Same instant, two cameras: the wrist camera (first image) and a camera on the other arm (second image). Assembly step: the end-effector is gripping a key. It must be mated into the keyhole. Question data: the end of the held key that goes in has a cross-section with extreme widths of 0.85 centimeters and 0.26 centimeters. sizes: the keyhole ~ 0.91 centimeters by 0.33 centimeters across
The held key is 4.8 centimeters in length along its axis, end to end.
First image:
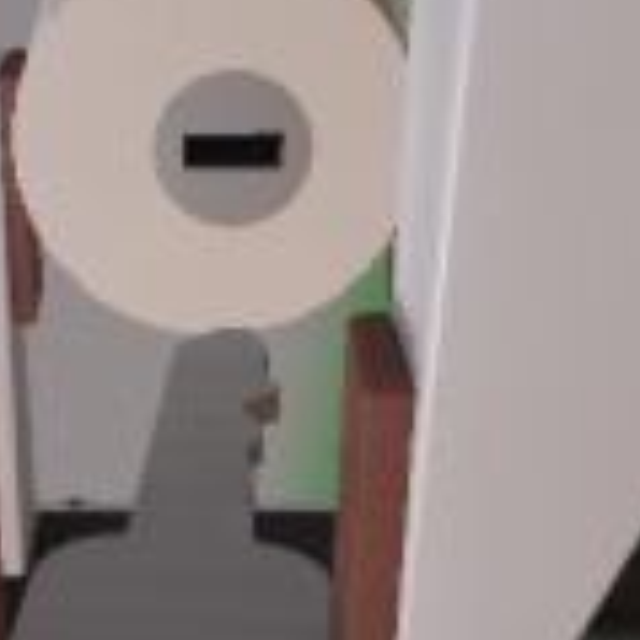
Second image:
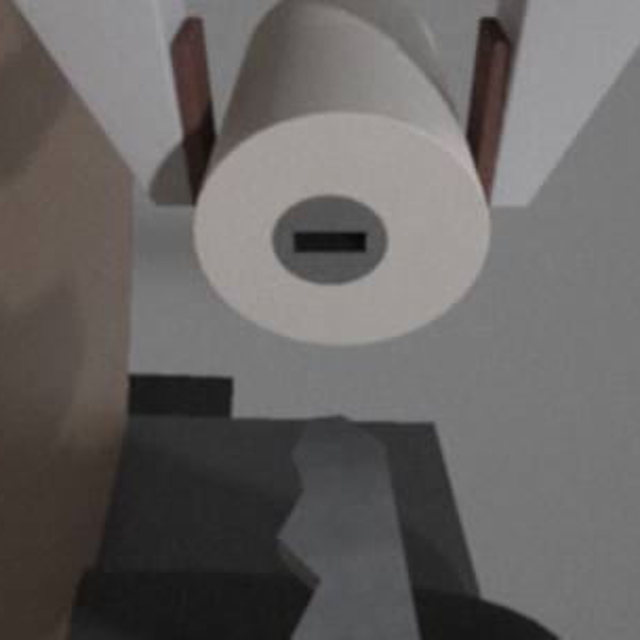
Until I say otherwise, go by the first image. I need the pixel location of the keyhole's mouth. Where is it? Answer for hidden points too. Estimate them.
[232, 150]
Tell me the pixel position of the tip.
[235, 343]
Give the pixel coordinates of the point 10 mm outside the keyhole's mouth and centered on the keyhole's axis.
[234, 193]
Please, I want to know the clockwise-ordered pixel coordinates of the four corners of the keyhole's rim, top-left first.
[181, 133], [284, 132], [282, 168], [182, 168]
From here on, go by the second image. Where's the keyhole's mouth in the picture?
[330, 242]
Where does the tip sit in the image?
[326, 426]
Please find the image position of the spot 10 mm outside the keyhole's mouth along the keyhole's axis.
[328, 300]
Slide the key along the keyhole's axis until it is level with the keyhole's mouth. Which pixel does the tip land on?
[331, 212]
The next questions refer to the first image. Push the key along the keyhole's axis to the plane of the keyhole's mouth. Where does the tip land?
[230, 199]
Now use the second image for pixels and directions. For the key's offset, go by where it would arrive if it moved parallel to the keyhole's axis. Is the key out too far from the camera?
No
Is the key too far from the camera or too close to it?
Too close to the camera, by 4.6 mm.
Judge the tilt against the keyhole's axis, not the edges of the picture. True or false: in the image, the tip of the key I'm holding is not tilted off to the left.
False
